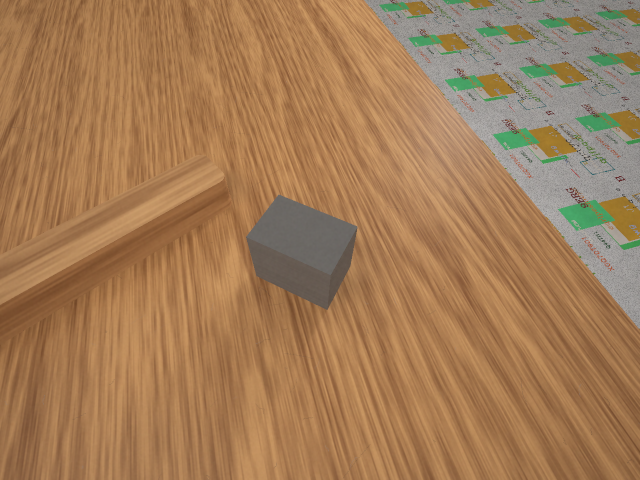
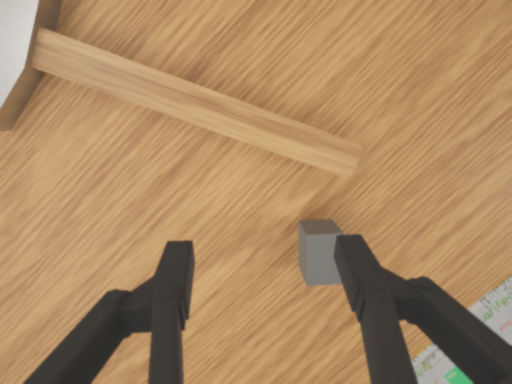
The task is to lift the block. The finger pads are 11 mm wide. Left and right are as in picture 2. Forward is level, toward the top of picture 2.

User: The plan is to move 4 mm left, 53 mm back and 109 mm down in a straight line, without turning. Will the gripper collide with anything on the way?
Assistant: No
